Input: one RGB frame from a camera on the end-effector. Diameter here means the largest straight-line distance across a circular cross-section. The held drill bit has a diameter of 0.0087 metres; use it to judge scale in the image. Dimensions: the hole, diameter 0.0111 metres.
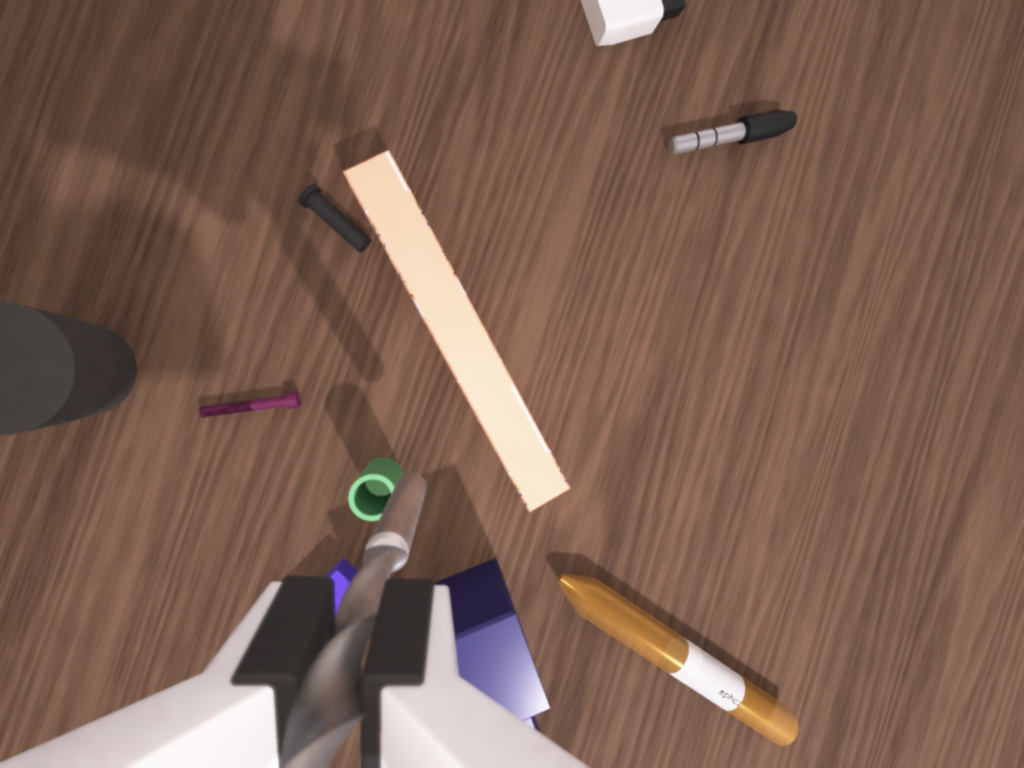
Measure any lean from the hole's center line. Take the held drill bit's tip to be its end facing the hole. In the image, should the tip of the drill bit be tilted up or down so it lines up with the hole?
down
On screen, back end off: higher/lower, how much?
Lower, 4°
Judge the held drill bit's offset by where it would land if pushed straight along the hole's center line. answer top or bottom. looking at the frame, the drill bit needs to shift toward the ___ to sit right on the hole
bottom
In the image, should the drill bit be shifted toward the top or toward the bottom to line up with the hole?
Toward the bottom
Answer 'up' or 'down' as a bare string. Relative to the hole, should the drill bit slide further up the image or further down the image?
down
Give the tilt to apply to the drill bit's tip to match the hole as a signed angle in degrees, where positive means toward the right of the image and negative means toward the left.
-4°
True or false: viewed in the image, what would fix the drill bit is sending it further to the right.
False
